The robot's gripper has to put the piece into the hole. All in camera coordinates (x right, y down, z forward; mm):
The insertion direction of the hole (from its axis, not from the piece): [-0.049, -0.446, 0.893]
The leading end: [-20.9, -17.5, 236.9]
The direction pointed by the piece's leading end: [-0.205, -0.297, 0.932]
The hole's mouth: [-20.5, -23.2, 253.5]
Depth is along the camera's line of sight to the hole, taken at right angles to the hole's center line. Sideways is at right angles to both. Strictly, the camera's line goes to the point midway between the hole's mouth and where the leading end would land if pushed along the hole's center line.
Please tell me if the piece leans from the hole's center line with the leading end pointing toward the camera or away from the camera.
away
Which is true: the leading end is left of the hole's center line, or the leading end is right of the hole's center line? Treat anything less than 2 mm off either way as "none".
none
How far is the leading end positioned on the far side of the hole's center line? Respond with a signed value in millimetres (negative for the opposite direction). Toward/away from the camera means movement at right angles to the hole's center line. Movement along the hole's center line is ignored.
-2
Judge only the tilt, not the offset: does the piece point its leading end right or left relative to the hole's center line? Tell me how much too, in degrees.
left, 8°
